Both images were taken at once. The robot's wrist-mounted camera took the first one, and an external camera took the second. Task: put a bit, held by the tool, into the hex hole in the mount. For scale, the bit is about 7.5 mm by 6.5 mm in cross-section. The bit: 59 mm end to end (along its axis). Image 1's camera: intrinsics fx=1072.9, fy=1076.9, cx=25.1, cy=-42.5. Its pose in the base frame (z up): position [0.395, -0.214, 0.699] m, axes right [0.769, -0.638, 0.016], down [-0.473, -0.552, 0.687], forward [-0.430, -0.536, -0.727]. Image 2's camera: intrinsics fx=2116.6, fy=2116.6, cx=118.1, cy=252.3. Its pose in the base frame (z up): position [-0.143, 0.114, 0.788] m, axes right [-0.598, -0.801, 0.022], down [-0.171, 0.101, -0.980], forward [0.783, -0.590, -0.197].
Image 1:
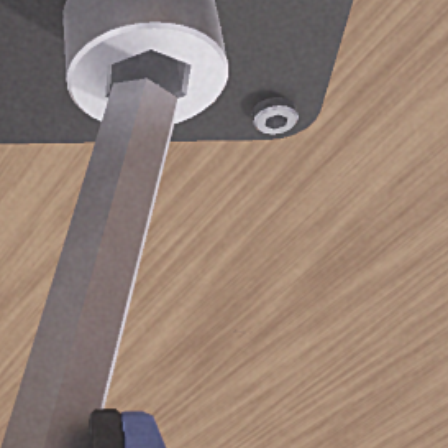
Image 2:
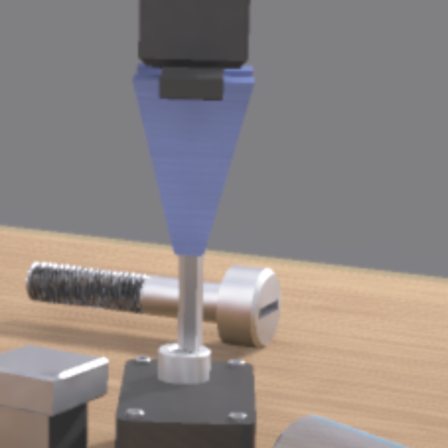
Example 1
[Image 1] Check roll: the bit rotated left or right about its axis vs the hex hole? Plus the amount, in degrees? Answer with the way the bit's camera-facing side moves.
0°
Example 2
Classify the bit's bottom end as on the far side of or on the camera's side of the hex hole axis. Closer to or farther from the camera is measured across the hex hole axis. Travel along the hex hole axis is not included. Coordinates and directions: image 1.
far side
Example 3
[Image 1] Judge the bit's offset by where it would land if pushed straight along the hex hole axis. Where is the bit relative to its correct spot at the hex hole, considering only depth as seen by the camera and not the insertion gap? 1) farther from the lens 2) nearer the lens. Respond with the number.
1
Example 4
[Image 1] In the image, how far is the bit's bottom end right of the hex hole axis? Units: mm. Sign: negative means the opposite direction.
-0.5
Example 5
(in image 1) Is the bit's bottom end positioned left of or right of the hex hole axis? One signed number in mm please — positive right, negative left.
-0.5
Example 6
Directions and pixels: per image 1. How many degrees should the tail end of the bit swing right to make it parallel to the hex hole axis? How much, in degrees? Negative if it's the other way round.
+17
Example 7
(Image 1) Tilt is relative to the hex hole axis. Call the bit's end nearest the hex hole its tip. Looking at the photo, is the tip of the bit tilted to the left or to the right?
To the right.
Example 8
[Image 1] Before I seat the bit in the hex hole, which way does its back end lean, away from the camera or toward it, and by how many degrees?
Toward the camera, by 3 degrees.
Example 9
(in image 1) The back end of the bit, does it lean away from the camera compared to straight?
No
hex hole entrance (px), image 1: (147, 80)
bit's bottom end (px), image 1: (144, 99)
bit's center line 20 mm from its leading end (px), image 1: (97, 271)
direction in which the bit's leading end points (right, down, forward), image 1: [0.29, -0.65, 0.70]
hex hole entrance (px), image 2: (184, 349)
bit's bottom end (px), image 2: (189, 346)
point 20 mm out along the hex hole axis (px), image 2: (186, 286)
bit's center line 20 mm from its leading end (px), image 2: (190, 290)
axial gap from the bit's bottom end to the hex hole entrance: 1.0 mm
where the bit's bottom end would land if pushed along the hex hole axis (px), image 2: (189, 349)
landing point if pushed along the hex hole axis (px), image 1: (143, 91)
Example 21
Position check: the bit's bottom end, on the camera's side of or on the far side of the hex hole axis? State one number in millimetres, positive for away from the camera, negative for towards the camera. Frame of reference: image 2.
-0.3
